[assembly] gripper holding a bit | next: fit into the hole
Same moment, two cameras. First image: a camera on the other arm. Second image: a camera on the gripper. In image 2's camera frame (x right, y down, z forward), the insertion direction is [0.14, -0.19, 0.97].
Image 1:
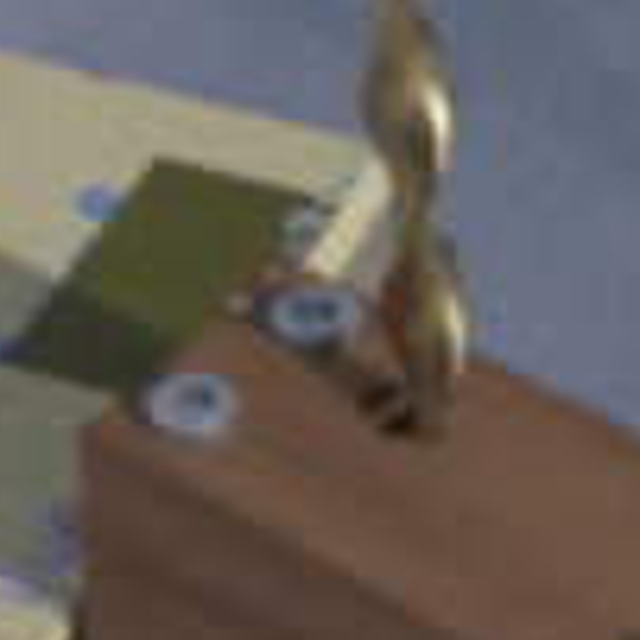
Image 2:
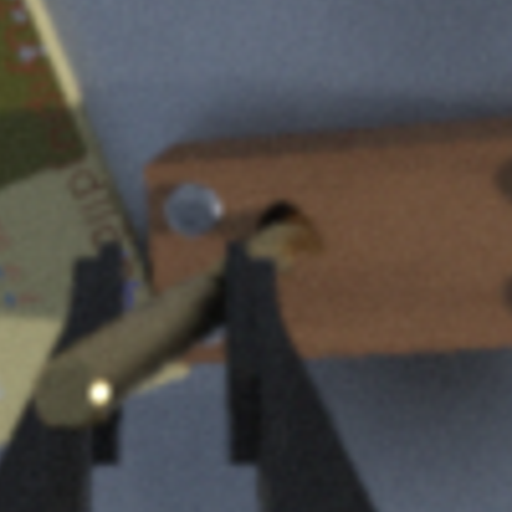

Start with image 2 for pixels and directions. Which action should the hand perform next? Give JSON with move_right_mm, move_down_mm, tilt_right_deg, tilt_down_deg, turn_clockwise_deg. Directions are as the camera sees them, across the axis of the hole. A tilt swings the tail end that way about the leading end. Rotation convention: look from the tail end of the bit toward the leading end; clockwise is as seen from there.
{"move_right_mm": -3.0, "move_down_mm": -0.6, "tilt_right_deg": 9, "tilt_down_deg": 0, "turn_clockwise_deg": 0}
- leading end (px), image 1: (432, 421)
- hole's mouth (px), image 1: (404, 409)
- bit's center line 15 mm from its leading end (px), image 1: (415, 217)
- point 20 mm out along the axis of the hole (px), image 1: (418, 153)
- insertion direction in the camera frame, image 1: [-0.02, 0.66, 0.75]
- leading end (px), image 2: (307, 234)
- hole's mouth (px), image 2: (281, 226)
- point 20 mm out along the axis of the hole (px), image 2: (265, 256)
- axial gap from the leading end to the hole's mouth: 1 mm
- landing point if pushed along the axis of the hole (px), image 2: (307, 232)
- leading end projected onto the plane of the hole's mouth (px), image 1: (431, 434)
